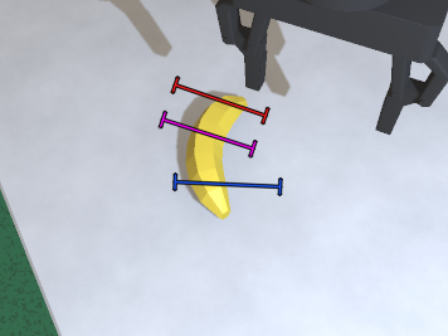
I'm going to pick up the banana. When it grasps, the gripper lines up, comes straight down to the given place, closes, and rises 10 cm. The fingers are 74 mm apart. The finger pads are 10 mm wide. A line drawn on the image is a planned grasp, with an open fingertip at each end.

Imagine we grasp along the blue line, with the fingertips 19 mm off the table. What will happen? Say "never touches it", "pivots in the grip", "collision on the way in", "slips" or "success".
slips
